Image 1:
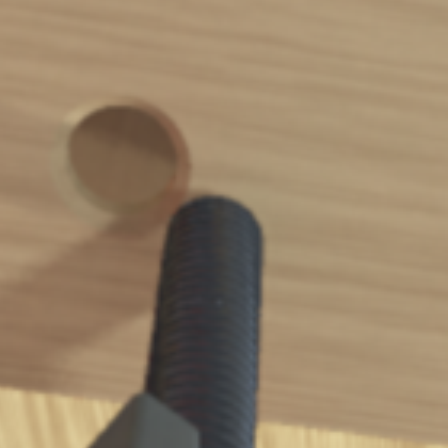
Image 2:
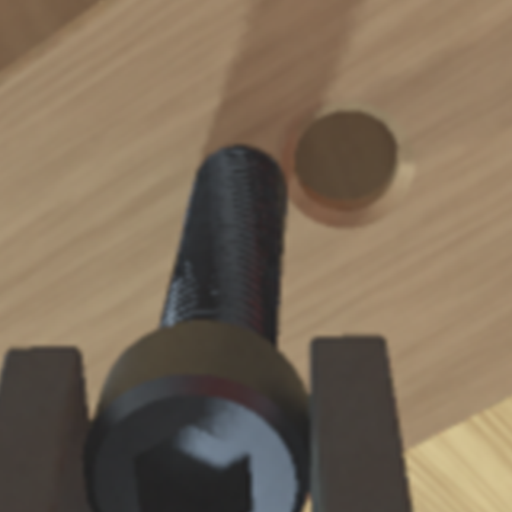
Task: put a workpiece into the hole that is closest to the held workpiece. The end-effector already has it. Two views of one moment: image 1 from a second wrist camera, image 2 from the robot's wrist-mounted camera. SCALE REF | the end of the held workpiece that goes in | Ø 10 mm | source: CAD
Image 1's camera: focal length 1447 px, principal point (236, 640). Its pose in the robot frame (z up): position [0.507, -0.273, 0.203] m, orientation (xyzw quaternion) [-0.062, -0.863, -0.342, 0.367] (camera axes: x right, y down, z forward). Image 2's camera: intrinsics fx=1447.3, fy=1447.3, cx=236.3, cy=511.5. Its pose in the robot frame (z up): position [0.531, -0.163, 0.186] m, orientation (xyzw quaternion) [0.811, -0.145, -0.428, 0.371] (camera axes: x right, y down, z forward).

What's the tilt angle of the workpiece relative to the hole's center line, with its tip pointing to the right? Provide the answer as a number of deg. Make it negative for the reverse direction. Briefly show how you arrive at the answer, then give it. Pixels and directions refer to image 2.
Tip at (240, 189)
50 mm back along its center line: (205, 415)
If it were straight, that would be at (230, 461)
The difference has a component of 22.1 px to the left
At about 13.64 px/mm, that's 22.1 / 13.64 = 1.6 mm
Its tail end leans asin(1.6 / 50) = 2° that way, so its tip points to the right
Answer: +2
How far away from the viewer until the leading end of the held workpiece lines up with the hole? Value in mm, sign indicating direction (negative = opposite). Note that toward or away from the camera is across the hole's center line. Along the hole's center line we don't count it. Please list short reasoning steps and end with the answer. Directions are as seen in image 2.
Image 2: tip at (240, 189), hole at (347, 166)
Image 1: tip at (214, 238), hole at (120, 166)
Let g be the gap along the axis, d the offset away from image 2's camera, and s the offset to the right in image 2
s ≈ -11.0 mm
In image 2 it looks 0.8 mm out along the axis: 0.38 g + 0.92 d + 0.09 s = 0.8
In image 1 it looks 4.6 mm out along the axis: 0.38 g - 0.84 d - 0.4 s = 4.6
Solving: g = 2.5 mm, d = 0.9 mm
Answer: -0.9
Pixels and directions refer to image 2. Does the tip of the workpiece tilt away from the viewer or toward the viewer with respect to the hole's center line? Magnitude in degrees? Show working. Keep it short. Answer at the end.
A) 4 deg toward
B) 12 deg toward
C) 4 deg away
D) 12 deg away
Tip at (240, 189)
50 mm back along its center line: (205, 415)
If it were straight, that would be at (230, 461)
The difference has a component of 45.2 px toward the viewer
At about 11.53 px/mm, that's 45.2 / 11.53 = 3.9 mm
Its tail end leans asin(3.9 / 50) = 4° that way, so its tip points away from the viewer
Answer: C
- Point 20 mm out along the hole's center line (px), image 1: (103, 257)
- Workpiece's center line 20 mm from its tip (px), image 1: (204, 352)
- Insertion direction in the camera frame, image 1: [0.01, -0.64, 0.77]
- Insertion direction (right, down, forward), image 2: [0.02, -0.58, 0.81]
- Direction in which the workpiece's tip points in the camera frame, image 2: [0.05, -0.52, 0.85]
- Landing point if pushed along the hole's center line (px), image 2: (241, 179)
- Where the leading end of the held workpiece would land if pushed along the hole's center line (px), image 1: (214, 227)
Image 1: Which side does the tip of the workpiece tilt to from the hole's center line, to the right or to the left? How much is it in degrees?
1 deg right
